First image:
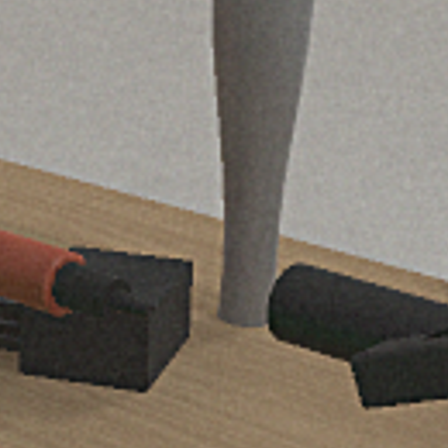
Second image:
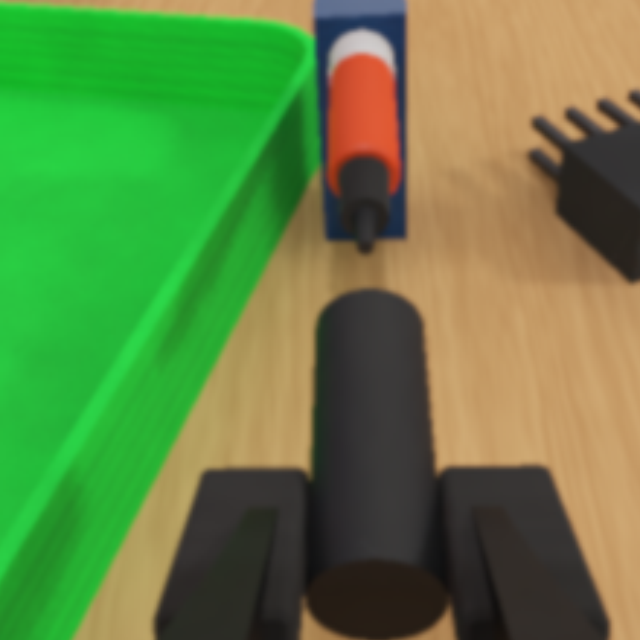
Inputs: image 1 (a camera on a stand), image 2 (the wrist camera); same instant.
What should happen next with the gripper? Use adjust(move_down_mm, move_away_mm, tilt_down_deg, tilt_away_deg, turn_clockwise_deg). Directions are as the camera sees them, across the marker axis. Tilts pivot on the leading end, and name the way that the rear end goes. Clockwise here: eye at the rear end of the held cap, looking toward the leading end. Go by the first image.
adjust(8.0, 3.4, 0, 0, 0)
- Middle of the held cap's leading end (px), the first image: (290, 301)
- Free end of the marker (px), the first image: (150, 311)
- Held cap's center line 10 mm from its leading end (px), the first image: (345, 318)
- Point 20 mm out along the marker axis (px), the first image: (251, 344)
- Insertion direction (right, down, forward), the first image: [-0.69, -0.21, 0.69]
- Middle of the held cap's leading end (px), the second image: (369, 328)
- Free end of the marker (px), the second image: (365, 248)
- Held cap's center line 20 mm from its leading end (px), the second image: (372, 463)
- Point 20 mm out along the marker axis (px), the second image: (367, 346)
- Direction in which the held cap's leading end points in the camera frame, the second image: [0.05, -0.63, 0.77]
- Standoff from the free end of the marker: 26.6 mm
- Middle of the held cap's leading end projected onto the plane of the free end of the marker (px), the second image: (366, 196)
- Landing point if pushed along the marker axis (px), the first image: (153, 260)
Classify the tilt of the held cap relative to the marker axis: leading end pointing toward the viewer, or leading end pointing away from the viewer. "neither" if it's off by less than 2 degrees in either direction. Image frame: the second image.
neither
